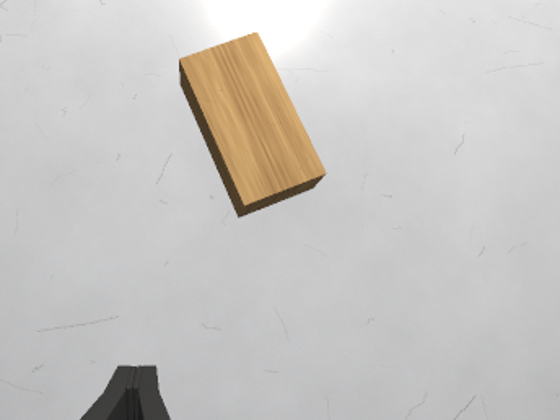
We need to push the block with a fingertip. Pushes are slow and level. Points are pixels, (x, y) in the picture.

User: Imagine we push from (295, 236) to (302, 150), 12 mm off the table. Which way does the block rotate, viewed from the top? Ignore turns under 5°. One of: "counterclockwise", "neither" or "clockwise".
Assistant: counterclockwise
